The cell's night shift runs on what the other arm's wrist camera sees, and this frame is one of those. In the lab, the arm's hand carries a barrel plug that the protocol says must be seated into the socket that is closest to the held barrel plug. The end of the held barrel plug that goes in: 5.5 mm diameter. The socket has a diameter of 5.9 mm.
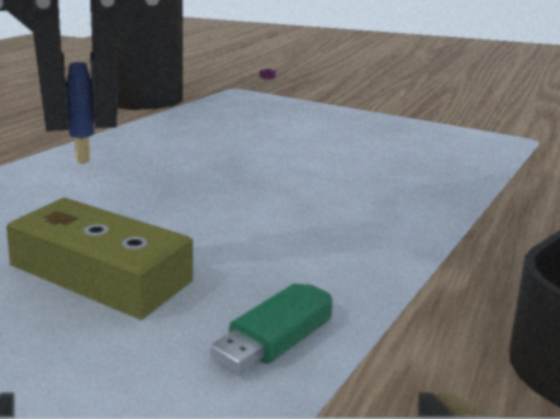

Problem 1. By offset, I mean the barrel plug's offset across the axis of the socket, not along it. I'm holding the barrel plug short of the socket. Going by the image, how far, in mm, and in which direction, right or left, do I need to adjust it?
3.6 mm, right
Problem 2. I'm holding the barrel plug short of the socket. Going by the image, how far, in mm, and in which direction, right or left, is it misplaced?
3.6 mm, left
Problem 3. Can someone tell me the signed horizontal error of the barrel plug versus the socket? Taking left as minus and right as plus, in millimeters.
-3.6 mm
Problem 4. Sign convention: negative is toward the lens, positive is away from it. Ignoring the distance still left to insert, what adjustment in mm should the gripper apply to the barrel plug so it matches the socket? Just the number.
-1.7
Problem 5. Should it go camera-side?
Yes.
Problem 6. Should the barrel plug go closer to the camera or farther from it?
Closer
